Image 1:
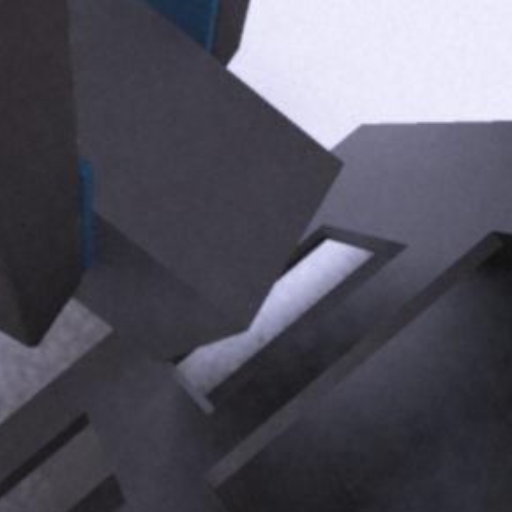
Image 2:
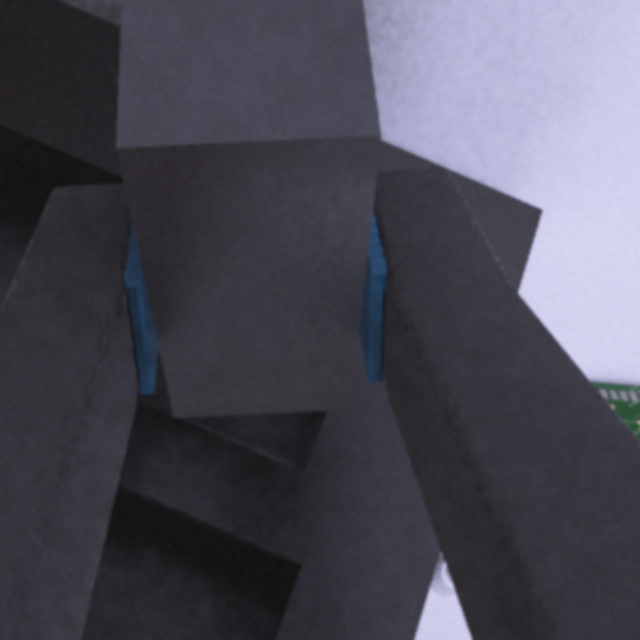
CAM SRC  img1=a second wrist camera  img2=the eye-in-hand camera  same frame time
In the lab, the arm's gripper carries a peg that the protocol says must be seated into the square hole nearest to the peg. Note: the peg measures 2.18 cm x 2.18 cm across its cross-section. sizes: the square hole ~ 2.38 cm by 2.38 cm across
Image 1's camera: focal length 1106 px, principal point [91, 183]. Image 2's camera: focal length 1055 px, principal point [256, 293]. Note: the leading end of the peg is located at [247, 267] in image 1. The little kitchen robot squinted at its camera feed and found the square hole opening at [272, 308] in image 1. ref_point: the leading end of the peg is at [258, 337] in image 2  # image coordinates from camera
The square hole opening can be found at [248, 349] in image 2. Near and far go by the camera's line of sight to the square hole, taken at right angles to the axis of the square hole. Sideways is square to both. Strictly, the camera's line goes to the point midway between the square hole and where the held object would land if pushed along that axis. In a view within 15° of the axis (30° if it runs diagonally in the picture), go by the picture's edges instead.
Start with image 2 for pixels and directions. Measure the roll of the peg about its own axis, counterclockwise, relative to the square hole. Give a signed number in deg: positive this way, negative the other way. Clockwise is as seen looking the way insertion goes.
23.3
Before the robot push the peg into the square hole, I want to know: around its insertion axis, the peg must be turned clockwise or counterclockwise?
Clockwise
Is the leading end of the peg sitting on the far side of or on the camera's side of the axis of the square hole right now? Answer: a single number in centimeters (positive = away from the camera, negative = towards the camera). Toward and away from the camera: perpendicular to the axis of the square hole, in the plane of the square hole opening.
-0.04
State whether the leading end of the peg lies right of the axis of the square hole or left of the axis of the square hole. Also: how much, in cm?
right, 0.06 cm
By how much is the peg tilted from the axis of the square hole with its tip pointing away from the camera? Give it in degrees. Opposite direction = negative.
-1.0
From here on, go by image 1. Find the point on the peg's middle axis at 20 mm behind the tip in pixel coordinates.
[102, 152]
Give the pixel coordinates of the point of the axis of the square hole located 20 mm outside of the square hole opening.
[158, 165]
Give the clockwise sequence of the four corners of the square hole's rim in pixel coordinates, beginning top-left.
[167, 356], [319, 229], [398, 250], [213, 406]
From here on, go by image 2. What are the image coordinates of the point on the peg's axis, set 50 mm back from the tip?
[244, 57]
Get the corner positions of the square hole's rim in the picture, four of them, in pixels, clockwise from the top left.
[200, 243], [358, 312], [299, 463], [129, 388]
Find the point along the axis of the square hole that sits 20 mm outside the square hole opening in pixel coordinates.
[277, 282]
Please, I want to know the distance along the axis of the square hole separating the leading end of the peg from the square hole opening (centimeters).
0.54 cm
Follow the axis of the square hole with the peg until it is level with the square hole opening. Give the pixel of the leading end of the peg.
[251, 353]
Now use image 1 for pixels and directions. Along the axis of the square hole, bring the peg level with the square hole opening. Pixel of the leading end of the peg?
[277, 305]
